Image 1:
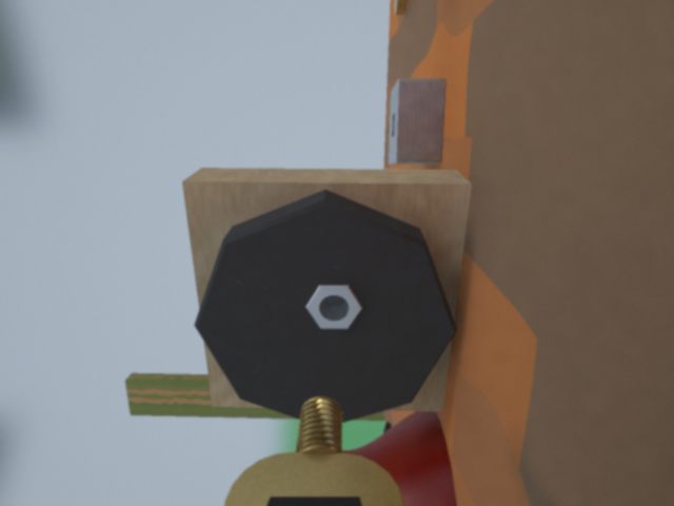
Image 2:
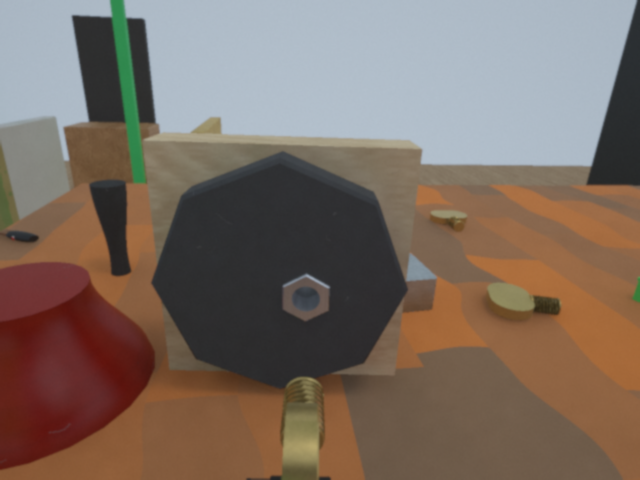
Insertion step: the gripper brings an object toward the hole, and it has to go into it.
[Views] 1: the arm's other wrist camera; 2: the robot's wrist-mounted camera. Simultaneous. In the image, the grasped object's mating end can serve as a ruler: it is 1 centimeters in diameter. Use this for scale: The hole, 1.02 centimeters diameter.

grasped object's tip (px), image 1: [321, 411]
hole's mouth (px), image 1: [334, 308]
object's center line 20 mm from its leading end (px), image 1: [316, 487]
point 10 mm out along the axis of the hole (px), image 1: [333, 324]
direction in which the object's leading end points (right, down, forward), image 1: [0.03, -0.39, 0.92]
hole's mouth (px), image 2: [305, 299]
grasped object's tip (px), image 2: [304, 391]
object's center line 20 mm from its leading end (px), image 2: [301, 461]
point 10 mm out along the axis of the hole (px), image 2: [305, 313]
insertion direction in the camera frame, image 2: [0.00, -0.36, 0.93]
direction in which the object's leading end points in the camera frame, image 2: [0.00, -0.37, 0.93]
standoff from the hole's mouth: 48.8 mm
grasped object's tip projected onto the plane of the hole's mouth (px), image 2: [307, 295]
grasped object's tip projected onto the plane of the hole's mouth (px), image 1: [329, 306]
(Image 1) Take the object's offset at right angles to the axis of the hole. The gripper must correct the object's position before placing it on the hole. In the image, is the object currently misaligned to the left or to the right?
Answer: To the left
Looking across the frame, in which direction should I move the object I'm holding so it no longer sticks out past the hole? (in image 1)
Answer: To the right.
